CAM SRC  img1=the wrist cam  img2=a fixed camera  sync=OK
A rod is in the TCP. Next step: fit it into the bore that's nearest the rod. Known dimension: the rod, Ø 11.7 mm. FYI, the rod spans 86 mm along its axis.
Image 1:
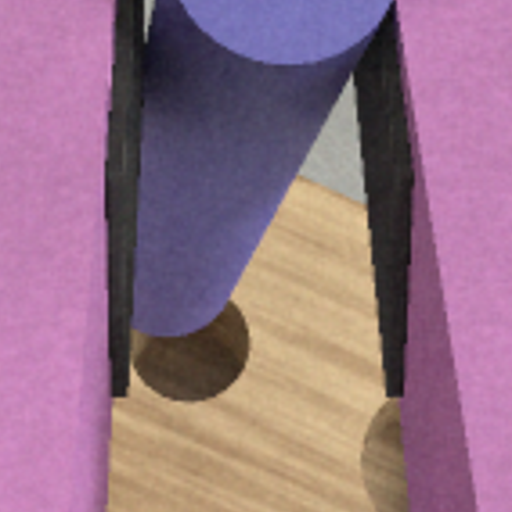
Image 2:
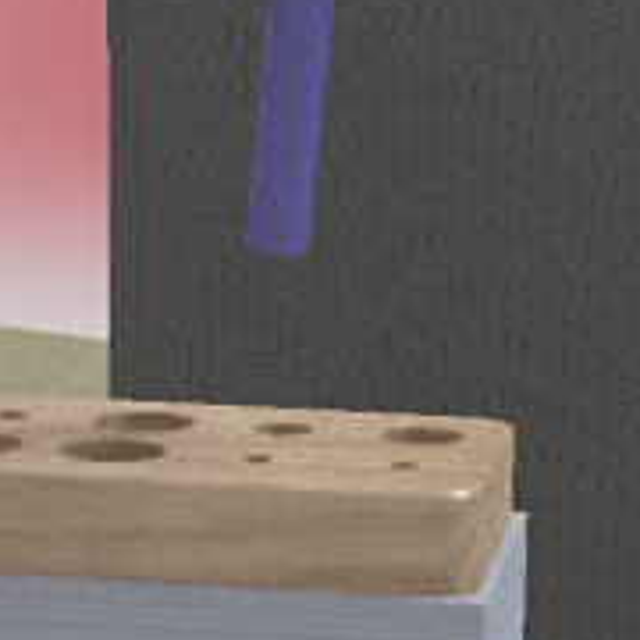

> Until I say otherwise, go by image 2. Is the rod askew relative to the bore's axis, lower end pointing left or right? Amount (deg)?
Left, 5 degrees
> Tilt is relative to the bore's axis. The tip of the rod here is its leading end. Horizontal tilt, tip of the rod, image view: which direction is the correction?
Right
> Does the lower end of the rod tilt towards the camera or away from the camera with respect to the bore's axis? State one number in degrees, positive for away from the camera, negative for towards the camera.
+4
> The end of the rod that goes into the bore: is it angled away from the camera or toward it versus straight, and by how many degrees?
Away from the camera, 4°
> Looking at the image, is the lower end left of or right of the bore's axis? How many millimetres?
Left, 1.5 mm
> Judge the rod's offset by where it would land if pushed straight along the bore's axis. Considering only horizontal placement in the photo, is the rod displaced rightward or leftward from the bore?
It's displaced leftward.
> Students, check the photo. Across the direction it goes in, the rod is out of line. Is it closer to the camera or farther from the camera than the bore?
Closer
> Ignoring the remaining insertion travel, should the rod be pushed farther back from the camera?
Yes.
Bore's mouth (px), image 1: [189, 342]
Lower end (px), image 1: [166, 268]
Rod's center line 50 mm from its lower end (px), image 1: [219, 126]
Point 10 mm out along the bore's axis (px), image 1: [190, 316]
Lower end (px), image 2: [277, 247]
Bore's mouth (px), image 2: [282, 429]
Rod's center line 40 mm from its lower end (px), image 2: [297, 38]
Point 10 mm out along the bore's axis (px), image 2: [283, 378]
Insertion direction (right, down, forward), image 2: [-0.02, 0.95, 0.30]
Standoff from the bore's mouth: 36.1 mm
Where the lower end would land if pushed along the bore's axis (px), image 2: [275, 432]
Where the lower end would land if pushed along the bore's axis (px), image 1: [164, 370]
